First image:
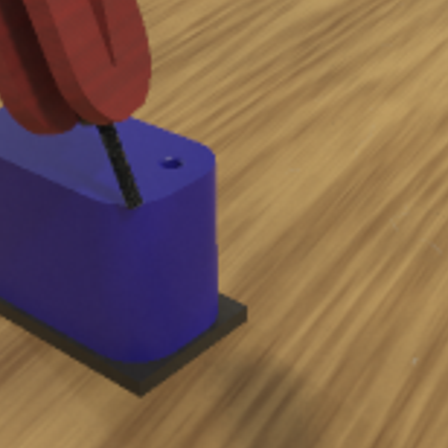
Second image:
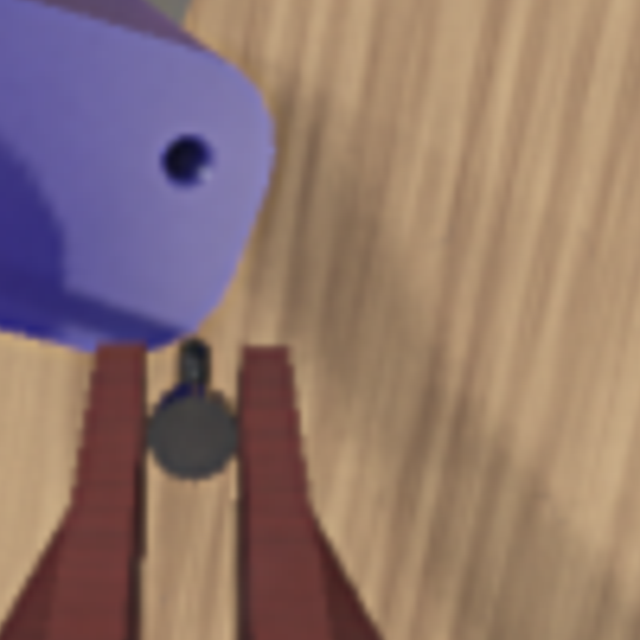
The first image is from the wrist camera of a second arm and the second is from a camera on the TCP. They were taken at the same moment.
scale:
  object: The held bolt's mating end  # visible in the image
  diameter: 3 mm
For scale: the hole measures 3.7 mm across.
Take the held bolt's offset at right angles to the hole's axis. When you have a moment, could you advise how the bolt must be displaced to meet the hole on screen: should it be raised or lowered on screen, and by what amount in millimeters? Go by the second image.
Raised, 17 mm

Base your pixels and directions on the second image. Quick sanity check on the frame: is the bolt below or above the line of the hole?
Below

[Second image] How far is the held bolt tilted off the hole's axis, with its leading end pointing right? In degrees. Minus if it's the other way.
+19
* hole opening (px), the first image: (171, 162)
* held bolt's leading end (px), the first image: (135, 205)
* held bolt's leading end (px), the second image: (193, 353)
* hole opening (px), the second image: (187, 161)
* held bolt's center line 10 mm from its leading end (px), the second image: (193, 398)
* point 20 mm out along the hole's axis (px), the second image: (275, 241)
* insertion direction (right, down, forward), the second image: [-0.31, -0.37, 0.87]
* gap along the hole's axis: 1 mm
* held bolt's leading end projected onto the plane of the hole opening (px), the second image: (191, 350)
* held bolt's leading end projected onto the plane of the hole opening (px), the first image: (135, 208)

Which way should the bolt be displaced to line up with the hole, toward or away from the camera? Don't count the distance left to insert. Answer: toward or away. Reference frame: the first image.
away

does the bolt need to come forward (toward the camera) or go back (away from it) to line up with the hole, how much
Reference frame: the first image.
back, 15 mm
